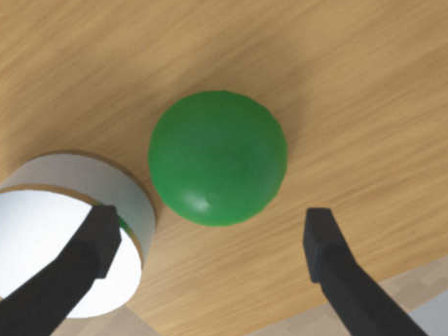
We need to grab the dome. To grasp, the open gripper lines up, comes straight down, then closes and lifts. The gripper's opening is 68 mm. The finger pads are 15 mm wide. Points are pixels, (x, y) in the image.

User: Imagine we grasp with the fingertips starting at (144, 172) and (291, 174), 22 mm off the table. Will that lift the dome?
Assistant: No.
